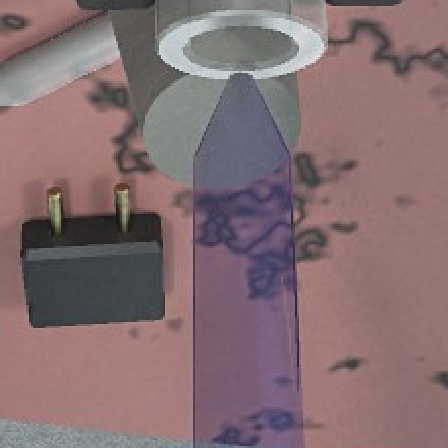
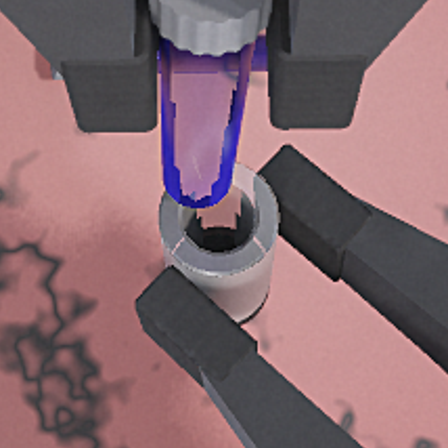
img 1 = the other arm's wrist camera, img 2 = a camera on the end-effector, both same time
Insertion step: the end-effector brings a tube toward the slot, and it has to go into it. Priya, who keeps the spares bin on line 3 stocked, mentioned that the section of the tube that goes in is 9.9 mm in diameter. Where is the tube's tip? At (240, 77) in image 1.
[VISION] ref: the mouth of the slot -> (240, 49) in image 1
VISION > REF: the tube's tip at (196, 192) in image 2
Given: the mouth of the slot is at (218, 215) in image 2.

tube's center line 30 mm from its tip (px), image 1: (247, 376)
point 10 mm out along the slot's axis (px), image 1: (243, 143)
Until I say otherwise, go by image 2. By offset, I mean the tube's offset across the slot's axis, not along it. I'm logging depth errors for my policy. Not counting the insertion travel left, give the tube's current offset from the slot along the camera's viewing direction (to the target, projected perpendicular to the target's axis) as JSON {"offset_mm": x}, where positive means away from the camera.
{"offset_mm": 3}
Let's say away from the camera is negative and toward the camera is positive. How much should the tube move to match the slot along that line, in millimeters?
+3 mm
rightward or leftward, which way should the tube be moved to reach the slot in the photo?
rightward
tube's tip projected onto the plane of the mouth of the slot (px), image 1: (240, 66)
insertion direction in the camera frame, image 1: [0.01, -0.88, 0.47]
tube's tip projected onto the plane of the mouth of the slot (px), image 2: (196, 195)
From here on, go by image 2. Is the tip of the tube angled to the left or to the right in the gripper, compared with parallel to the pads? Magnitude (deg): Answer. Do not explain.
left, 2.4°
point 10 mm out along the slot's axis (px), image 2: (218, 193)
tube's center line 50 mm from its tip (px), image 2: (205, 58)
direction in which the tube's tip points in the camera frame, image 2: [0.02, 0.40, 0.92]
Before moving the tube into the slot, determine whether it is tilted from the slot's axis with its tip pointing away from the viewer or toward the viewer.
away
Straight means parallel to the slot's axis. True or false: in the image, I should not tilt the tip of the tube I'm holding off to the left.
True
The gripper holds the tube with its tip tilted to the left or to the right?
The tip is tilted to the left.
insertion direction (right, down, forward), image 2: [0.06, 0.42, 0.90]
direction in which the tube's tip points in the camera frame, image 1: [0.02, -0.85, 0.52]
